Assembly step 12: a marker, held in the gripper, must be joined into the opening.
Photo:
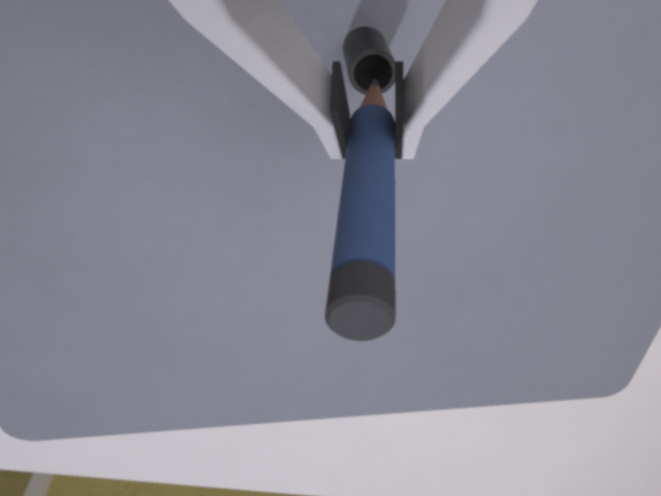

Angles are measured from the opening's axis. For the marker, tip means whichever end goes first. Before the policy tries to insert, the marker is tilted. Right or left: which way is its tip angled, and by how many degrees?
Right, 9.8 degrees

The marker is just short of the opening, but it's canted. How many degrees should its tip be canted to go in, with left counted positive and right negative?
+9.8°

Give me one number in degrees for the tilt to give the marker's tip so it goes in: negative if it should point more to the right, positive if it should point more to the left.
+9.8°
